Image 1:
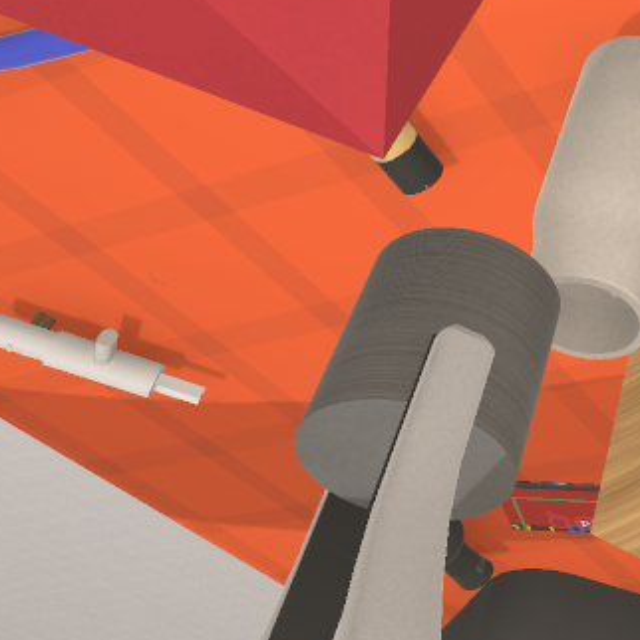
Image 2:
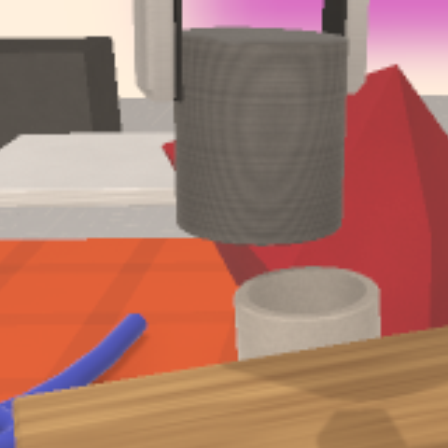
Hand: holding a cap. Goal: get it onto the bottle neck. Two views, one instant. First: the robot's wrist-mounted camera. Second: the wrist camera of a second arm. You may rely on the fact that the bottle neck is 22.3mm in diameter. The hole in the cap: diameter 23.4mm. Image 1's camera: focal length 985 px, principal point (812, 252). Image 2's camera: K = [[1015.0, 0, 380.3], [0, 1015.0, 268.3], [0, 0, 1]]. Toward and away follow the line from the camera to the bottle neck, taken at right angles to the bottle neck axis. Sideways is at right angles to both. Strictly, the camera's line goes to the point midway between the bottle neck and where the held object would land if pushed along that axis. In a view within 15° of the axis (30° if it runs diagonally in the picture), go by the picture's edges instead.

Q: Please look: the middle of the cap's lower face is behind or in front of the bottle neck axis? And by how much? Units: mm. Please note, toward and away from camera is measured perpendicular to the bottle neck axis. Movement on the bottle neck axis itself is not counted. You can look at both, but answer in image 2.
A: 17.7 mm behind
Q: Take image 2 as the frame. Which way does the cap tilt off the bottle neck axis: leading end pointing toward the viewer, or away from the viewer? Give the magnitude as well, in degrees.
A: 2 deg toward
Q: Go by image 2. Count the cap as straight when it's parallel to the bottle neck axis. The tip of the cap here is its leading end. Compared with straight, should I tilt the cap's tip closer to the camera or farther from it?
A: Farther from the camera.
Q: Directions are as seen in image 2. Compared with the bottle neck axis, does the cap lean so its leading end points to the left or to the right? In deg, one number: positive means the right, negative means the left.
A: -3
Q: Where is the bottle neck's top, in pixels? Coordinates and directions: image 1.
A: (584, 319)
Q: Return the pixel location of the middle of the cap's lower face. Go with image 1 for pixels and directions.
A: (468, 292)
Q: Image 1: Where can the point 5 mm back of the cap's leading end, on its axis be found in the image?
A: (459, 317)
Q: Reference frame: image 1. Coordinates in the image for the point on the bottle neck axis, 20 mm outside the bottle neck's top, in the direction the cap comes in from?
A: (556, 424)
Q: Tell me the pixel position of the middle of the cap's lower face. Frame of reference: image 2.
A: (259, 221)
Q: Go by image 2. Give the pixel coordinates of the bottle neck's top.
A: (307, 290)
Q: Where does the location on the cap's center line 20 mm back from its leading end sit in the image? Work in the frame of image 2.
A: (260, 101)
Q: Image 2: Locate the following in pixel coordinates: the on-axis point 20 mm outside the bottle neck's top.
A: (302, 163)
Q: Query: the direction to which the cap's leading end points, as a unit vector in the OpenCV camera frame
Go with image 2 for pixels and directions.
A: [-0.05, 0.95, 0.31]
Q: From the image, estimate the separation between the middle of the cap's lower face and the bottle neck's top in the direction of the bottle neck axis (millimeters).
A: 5.7
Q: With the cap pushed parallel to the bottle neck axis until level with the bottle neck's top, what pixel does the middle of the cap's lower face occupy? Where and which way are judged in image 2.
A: (261, 254)
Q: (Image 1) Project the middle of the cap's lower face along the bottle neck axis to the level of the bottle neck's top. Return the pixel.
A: (479, 264)
